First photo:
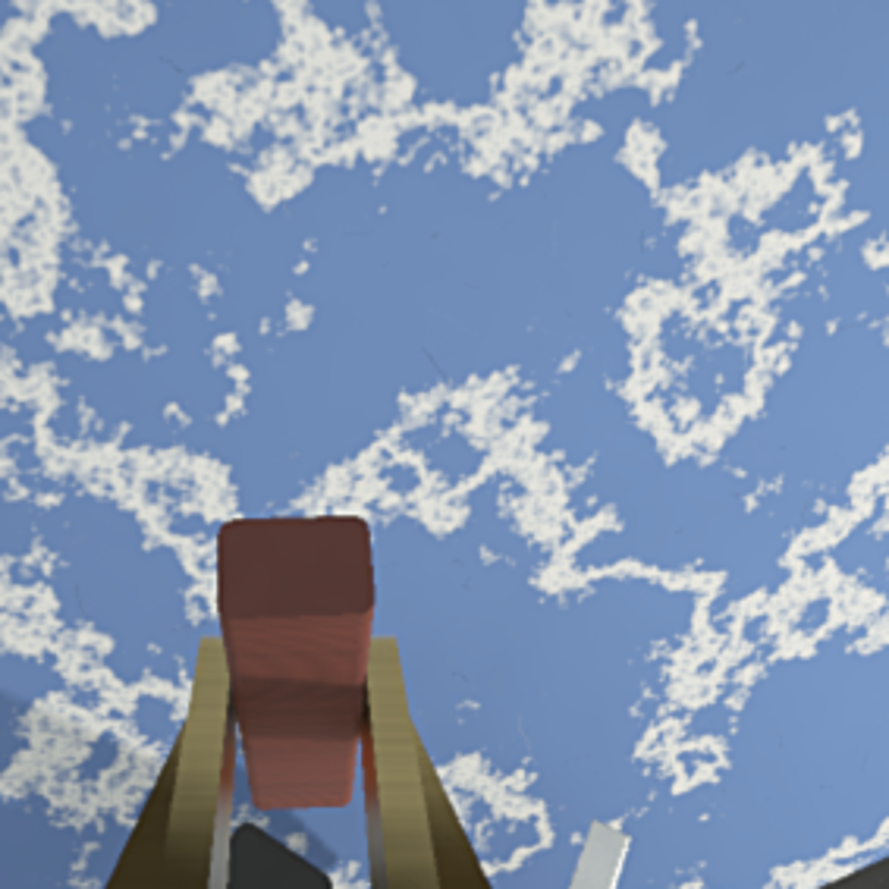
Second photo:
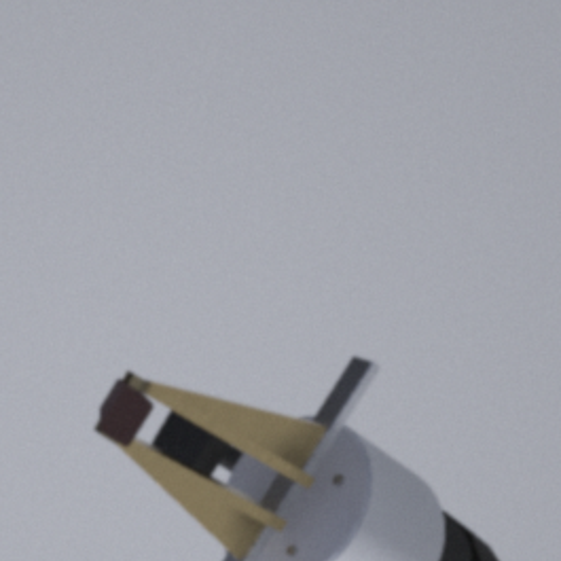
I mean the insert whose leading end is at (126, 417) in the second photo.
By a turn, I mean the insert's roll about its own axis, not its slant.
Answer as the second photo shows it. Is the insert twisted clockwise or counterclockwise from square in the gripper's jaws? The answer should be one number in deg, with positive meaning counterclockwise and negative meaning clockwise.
-2
